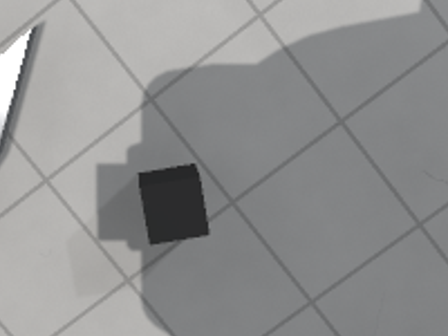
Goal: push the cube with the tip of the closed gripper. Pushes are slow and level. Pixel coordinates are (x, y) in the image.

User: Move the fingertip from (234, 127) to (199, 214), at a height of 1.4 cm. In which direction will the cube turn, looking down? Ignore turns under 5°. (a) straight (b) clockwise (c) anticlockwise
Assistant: b

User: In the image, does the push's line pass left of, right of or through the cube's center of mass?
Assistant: Right of it

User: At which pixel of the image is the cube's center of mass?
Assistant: (173, 203)

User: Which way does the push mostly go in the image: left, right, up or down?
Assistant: down
